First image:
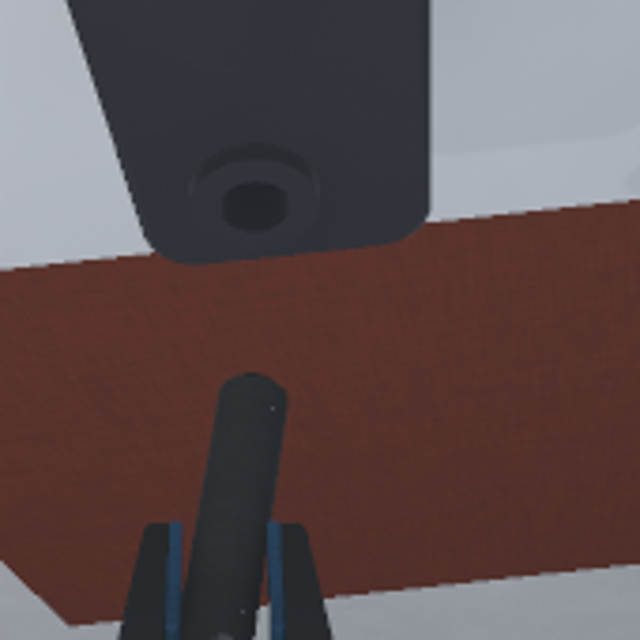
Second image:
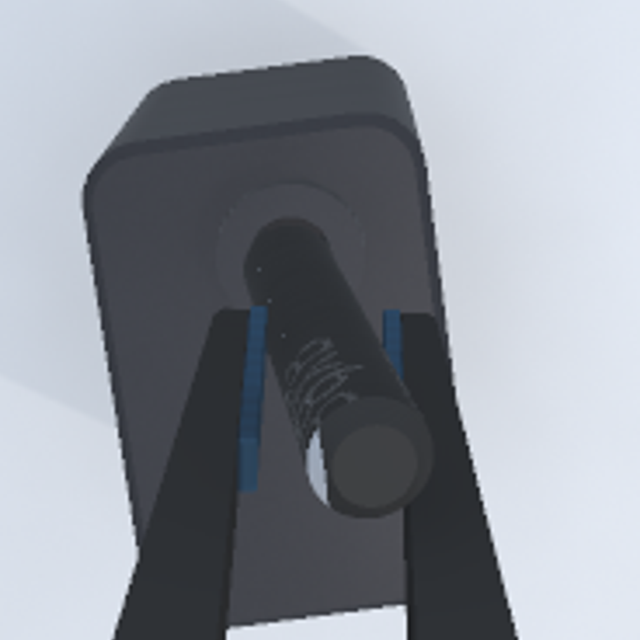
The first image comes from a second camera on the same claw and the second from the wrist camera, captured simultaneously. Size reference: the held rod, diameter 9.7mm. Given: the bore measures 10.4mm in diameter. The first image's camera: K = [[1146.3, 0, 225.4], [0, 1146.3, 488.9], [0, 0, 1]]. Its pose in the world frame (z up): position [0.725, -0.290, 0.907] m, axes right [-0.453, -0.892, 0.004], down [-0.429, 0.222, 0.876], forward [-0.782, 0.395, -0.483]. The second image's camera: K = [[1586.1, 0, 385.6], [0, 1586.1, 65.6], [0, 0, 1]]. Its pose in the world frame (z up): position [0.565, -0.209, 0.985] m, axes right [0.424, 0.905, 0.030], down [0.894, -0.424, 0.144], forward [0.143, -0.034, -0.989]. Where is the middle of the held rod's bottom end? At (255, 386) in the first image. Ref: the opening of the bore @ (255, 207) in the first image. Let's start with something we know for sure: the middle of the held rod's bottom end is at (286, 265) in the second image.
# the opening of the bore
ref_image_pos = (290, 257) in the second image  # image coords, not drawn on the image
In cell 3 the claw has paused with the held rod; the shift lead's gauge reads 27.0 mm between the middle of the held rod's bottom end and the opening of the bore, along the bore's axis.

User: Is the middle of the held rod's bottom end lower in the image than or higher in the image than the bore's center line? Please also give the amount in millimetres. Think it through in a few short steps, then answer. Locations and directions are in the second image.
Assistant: Tip at (286, 265), bore at (290, 257)
Gap along the axis ≈ 27.0 mm
Pushed straight in, it lands at (293, 207)
Its miss has a component of 49.6 px up in the image
Scale that way ≈ 7.75 px/mm
Offset = 49.6 / 7.75 = 6.4 mm
Answer: Higher, 6.4 mm

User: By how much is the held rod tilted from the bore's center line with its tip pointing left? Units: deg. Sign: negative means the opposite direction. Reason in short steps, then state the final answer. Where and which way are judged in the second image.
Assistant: Tip at (286, 265)
50 mm back along its center line: (361, 437)
If it were straight, that would be at (266, 438)
The difference has a component of 95.6 px right
At about 12.89 px/mm, that's 95.6 / 12.89 = 7.4 mm
Its rear end leans asin(7.4 / 50) = 9° that way, so its tip points left
Answer: 9
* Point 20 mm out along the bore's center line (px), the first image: (257, 317)
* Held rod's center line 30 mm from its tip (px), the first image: (224, 582)
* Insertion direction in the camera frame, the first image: [0.00, -0.88, 0.48]
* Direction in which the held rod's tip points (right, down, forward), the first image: [0.14, -0.87, 0.48]
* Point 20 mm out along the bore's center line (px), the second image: (285, 303)
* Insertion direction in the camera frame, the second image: [-0.03, -0.14, 0.99]
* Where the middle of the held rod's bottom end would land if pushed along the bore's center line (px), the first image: (252, 236)
